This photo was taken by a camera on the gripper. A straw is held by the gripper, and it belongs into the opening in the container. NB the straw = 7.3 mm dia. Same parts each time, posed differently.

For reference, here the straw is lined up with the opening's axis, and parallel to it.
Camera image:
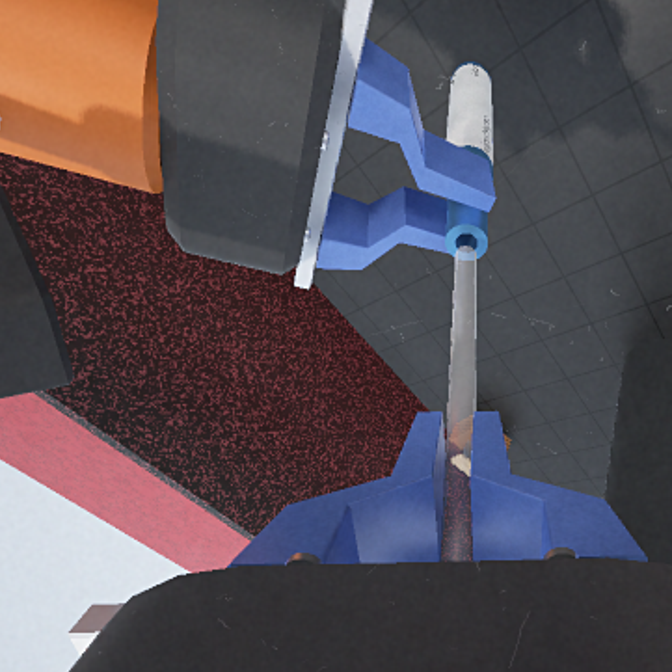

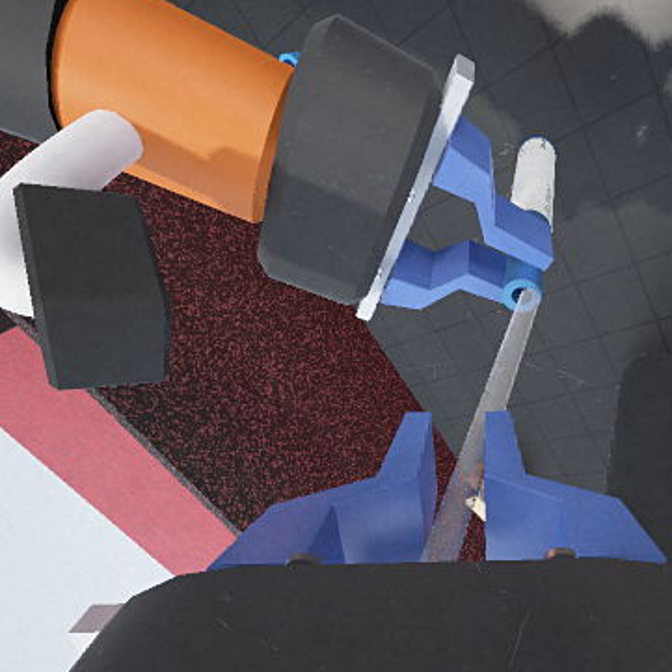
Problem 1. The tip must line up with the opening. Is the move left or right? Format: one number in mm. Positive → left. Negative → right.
3.2

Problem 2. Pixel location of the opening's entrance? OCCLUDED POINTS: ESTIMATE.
(521, 296)

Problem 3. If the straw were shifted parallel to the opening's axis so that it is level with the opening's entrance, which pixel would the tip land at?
(531, 286)

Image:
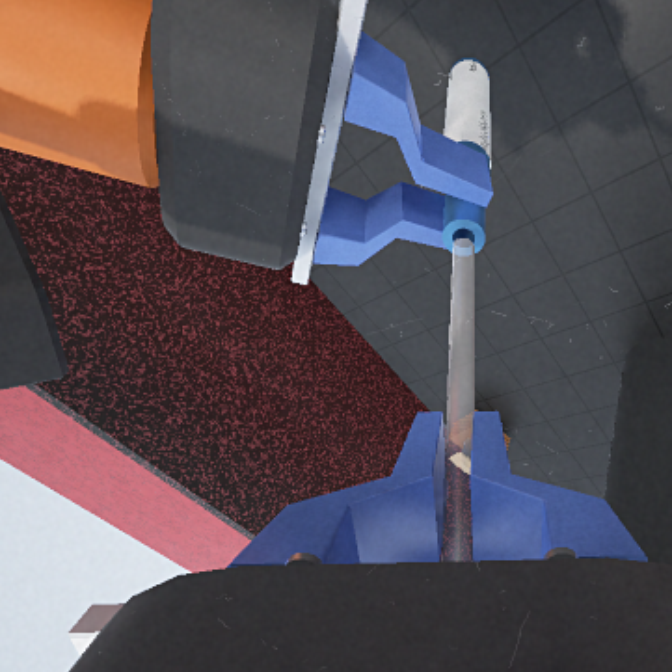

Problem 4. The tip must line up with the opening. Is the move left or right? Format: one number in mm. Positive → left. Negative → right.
0.1

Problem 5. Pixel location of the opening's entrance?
(463, 238)

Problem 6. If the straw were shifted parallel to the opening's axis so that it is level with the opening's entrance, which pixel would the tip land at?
(464, 233)
